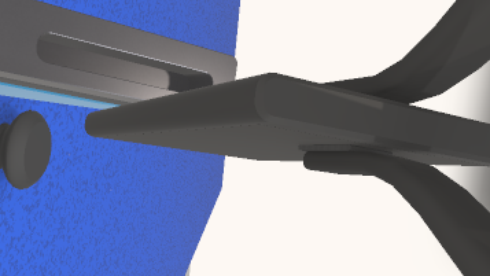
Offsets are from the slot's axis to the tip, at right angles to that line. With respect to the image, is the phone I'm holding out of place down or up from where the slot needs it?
down

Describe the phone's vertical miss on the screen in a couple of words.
Too far down

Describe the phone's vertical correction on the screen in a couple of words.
Move it up

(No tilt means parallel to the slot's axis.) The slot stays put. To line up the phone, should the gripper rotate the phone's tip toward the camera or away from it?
Rotate the tip 5.3° toward the camera.

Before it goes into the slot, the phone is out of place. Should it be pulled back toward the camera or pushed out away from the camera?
Pulled back

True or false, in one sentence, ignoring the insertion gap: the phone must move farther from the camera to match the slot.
False, it must not move farther from the camera.

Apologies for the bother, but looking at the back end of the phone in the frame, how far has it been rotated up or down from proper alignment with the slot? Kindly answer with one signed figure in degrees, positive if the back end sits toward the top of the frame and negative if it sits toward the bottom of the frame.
+3.9°

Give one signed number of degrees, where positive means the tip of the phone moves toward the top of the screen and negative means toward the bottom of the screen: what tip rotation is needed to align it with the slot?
3.9
